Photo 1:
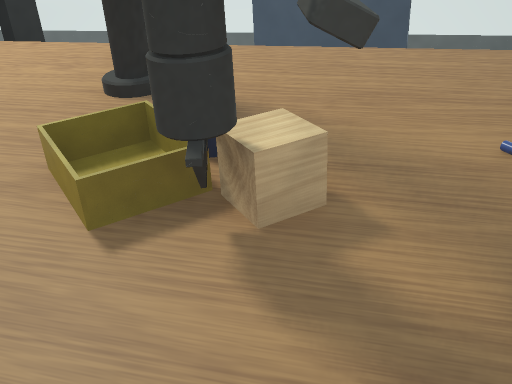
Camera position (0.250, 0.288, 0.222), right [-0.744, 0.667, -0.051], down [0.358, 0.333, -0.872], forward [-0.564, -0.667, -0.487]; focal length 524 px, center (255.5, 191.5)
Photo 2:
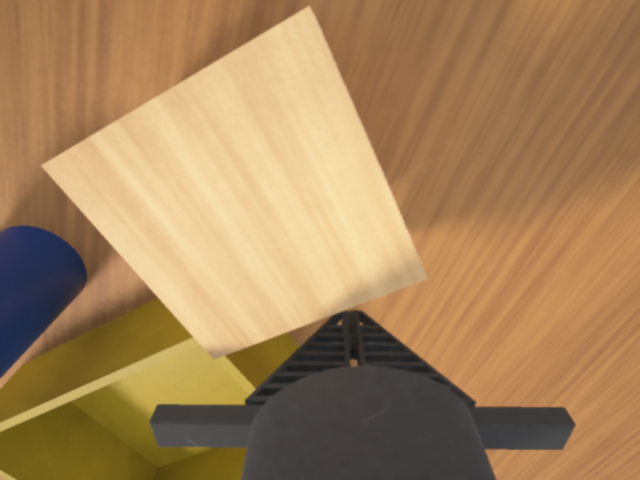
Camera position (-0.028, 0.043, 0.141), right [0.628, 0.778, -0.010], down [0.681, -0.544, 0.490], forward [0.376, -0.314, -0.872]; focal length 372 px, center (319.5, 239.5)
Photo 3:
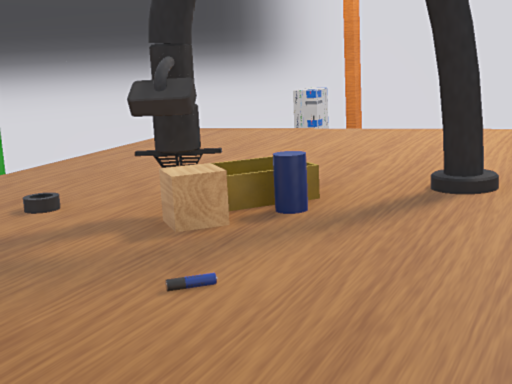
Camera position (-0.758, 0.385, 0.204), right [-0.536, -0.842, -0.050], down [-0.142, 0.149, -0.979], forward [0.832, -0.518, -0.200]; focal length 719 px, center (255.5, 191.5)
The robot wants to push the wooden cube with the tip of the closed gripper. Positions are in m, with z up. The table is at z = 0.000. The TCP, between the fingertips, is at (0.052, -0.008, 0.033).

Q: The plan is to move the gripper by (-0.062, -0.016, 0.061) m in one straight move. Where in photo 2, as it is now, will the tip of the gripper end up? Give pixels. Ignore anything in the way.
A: (100, 373)

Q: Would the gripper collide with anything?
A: Yes.

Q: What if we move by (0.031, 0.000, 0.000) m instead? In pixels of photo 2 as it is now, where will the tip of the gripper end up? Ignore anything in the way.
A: (395, 360)

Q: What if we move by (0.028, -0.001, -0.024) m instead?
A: (380, 318)

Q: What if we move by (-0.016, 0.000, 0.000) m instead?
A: (322, 287)

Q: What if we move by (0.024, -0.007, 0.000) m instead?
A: (370, 358)
